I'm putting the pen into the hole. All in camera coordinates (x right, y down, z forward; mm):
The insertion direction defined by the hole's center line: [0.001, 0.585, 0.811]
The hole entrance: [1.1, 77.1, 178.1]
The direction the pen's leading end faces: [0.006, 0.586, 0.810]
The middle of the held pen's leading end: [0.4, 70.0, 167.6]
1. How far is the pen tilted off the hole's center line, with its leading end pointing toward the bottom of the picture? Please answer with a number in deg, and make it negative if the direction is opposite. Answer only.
0
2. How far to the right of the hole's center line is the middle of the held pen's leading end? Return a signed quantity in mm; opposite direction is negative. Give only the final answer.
-0.7
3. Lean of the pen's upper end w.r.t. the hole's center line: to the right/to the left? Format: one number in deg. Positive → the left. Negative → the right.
0
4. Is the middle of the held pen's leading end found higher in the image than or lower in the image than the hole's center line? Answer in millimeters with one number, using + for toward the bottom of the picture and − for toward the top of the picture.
0.3
